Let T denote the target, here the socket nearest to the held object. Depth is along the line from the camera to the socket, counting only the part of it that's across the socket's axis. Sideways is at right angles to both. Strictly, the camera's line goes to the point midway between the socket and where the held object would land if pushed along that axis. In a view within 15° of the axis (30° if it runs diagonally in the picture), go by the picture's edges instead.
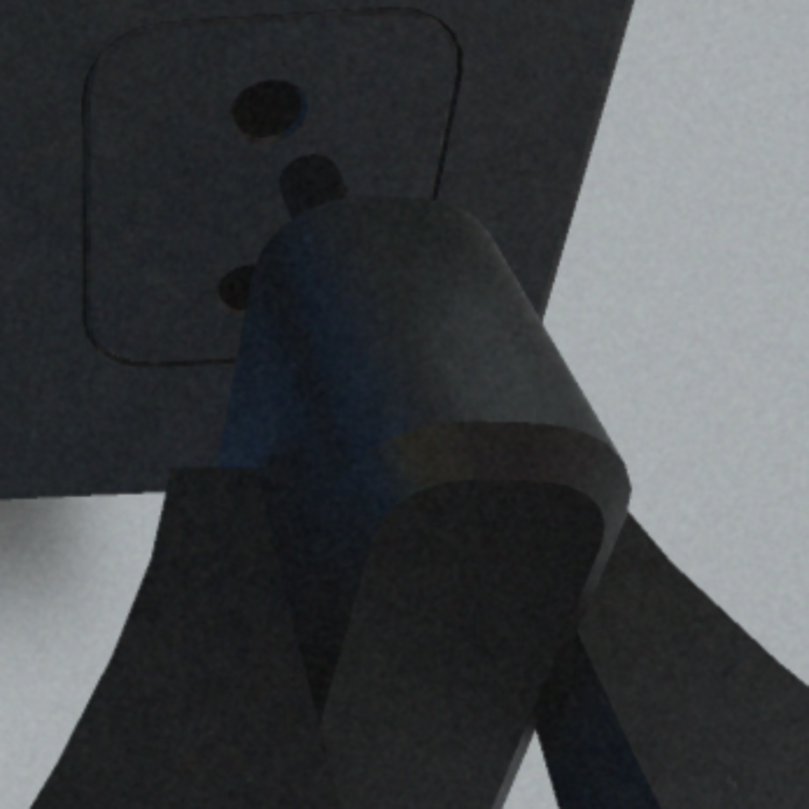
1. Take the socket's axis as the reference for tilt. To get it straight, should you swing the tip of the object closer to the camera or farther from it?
closer
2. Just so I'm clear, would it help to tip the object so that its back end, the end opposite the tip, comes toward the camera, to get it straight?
No
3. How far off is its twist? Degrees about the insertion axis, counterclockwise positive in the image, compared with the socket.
-5
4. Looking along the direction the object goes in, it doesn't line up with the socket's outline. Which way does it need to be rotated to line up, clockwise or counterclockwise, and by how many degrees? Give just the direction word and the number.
counterclockwise 5
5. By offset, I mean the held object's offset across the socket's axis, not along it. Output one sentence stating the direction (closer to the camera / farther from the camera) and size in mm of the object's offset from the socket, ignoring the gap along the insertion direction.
The object is 1.2 mm closer to the camera.
